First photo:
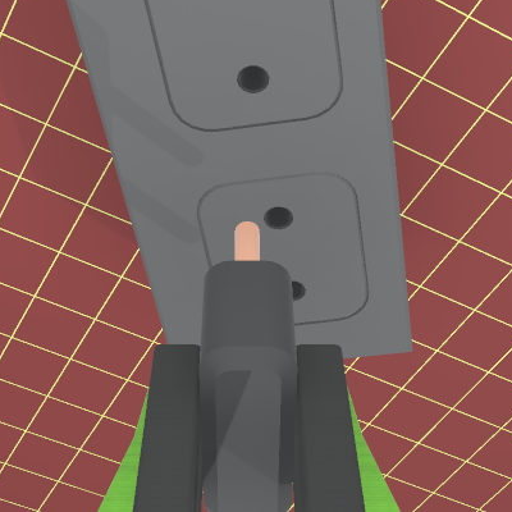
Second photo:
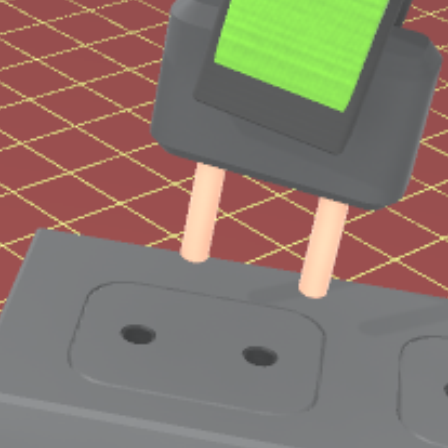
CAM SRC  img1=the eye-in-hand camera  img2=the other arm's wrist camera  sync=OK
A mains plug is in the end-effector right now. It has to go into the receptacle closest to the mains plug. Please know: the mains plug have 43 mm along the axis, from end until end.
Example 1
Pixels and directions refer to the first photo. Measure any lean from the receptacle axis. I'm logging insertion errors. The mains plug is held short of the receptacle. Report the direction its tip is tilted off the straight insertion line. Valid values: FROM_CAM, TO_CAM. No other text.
FROM_CAM
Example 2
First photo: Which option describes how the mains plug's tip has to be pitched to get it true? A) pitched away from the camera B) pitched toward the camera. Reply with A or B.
B
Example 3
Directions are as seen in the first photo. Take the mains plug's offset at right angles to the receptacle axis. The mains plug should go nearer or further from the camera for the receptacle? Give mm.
Further, 5 mm.
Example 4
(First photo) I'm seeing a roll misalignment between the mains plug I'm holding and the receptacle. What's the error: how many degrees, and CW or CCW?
9° CW
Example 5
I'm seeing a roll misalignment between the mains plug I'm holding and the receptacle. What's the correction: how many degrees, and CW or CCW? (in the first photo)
9° CCW
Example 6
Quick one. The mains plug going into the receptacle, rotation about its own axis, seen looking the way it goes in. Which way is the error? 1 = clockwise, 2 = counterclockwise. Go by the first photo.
1
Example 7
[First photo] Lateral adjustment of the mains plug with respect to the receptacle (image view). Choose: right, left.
Right
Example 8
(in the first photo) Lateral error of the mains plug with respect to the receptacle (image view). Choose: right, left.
Left
